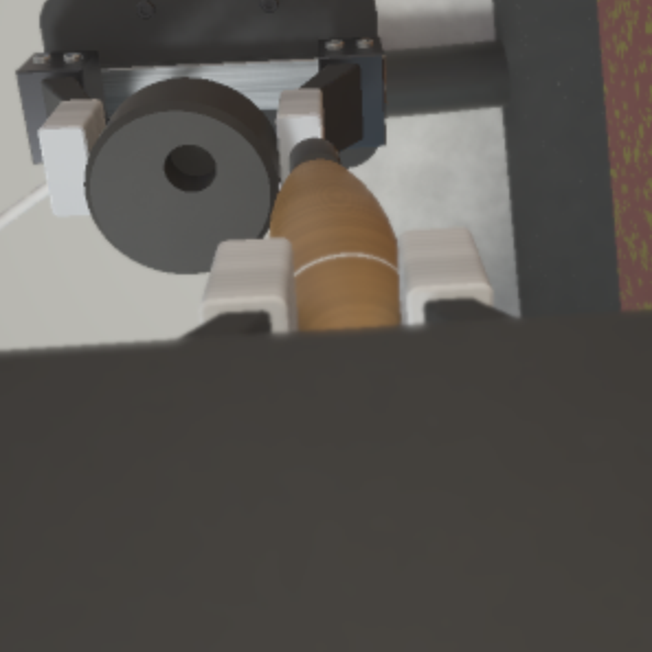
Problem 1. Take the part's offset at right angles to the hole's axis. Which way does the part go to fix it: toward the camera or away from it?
Away from the camera, 8 mm.
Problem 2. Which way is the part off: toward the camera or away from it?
Toward the camera, 8 mm.
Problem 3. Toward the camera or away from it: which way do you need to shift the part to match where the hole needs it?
Away
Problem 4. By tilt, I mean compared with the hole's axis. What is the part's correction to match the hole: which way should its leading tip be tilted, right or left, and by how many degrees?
Right, 3.7 degrees
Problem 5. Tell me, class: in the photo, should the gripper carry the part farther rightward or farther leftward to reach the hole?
It should carry it farther leftward.
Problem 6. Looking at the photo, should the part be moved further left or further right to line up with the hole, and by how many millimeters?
Further left, 25 mm
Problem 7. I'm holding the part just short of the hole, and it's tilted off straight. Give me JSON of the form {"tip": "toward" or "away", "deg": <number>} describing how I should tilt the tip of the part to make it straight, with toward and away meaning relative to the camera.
{"tip": "toward", "deg": 6.8}
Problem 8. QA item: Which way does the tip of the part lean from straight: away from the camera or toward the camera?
The tip leans 6.8° away from the camera.
